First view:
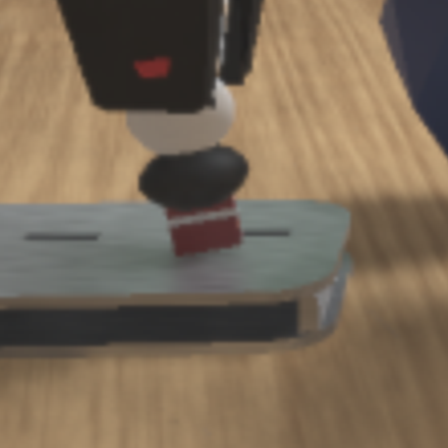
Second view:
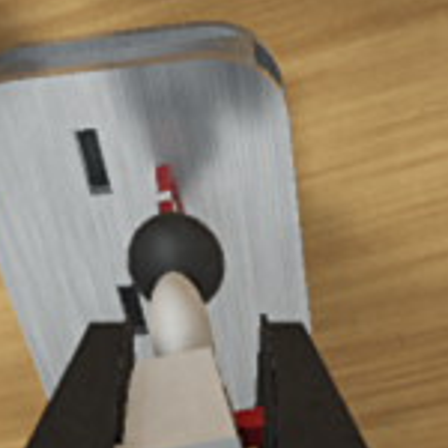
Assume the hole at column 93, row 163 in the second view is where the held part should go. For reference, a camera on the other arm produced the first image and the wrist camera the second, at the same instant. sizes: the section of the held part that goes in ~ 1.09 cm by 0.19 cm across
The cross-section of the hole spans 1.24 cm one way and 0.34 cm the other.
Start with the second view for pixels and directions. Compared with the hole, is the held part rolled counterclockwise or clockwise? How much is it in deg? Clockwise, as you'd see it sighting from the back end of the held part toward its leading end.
counterclockwise, 4°
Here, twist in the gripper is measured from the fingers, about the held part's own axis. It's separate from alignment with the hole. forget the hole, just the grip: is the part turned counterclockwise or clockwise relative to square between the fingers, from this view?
counterclockwise
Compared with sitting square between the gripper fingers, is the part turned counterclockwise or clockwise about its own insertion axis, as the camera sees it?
Counterclockwise
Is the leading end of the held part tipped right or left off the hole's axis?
left
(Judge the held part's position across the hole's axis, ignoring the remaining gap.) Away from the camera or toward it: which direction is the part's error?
Away from the camera.
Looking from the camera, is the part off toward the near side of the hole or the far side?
Far side
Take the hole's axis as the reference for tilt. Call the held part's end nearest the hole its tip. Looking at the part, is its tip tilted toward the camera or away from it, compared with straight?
toward
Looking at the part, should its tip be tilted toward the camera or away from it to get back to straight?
away
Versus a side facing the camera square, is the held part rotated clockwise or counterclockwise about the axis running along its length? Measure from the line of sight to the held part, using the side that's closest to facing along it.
counterclockwise
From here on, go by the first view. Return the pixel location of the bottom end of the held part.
(209, 249)
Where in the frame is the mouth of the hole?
(252, 233)
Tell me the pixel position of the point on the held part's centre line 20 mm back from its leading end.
(184, 133)
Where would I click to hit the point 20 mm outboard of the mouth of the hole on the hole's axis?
(247, 118)
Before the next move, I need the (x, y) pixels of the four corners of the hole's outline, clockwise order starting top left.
(217, 231), (291, 230), (288, 236), (213, 237)
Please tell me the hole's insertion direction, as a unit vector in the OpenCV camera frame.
[0.00, 0.98, 0.22]
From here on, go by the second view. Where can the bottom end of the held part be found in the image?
(170, 188)
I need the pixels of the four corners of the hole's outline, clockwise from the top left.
(72, 130), (96, 127), (113, 193), (90, 196)
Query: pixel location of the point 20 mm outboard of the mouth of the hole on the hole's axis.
(74, 272)
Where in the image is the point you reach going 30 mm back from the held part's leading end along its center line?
(187, 390)
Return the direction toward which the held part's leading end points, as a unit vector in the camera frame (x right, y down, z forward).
[-0.09, -0.60, 0.79]
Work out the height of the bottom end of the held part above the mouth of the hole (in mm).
0.9 mm
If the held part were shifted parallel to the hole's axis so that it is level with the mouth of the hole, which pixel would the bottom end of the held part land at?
(170, 183)
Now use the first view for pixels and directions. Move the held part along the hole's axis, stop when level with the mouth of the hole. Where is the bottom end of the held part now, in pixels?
(209, 254)
